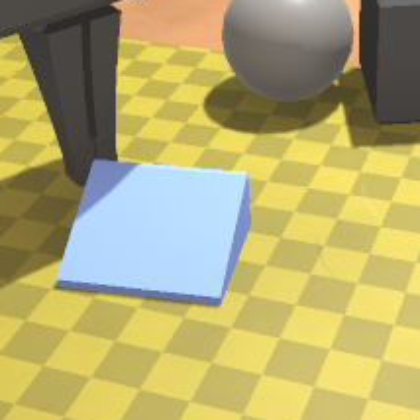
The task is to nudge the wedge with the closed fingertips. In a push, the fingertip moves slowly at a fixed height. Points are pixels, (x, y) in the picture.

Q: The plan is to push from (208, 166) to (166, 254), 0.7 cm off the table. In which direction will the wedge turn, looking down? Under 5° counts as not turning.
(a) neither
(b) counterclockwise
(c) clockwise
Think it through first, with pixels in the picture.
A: In the picture, it goes mostly down.
The center of mass is at (160, 226).
The push's line passes right of the center of mass.
Pushing down, right of the center of mass, turns it clockwise.
Answer: c
